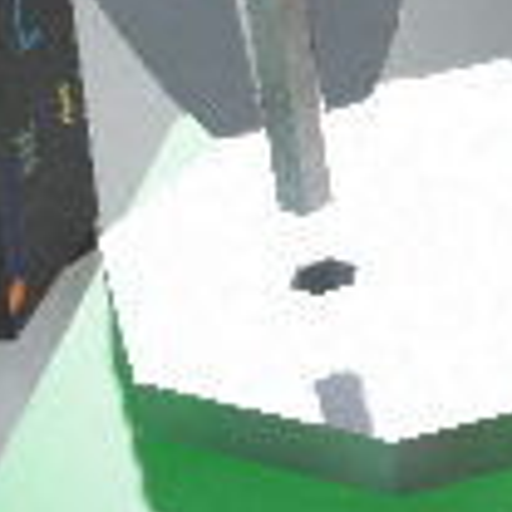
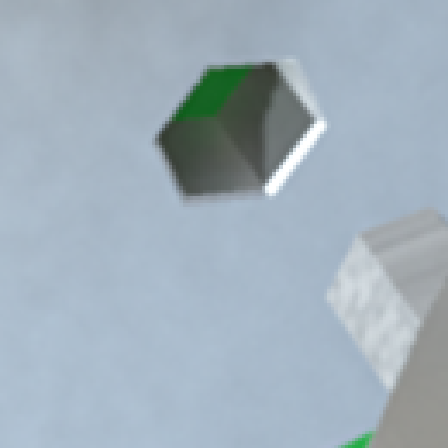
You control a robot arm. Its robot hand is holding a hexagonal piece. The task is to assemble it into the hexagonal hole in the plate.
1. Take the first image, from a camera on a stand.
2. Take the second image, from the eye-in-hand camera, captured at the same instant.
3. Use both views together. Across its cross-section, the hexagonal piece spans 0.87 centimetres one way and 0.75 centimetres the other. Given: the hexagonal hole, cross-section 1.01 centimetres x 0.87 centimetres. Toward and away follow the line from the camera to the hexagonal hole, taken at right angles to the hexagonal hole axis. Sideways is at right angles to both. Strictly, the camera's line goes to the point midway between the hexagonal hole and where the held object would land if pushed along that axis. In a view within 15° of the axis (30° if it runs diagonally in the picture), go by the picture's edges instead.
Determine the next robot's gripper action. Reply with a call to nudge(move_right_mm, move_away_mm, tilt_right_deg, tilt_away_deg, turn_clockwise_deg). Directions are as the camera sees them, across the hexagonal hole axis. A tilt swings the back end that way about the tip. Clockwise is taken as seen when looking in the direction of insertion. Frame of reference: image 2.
nudge(-2.6, -2.6, 1, -2, 17)
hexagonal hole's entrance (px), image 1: (323, 275)
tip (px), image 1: (305, 201)
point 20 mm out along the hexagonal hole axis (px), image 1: (308, 141)
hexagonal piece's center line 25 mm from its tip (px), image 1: (279, 29)
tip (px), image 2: (399, 269)
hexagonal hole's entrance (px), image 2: (240, 132)
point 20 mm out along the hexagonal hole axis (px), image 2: (395, 348)
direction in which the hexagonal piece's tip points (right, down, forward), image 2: [-0.46, -0.65, 0.60]
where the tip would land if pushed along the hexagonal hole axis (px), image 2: (297, 133)
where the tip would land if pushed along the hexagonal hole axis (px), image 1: (315, 290)
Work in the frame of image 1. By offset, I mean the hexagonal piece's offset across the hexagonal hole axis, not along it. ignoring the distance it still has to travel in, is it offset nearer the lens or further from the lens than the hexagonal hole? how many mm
nearer the lens, 3.4 mm
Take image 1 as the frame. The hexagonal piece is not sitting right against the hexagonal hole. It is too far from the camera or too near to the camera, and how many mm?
Too near to the camera, by 3.4 mm.
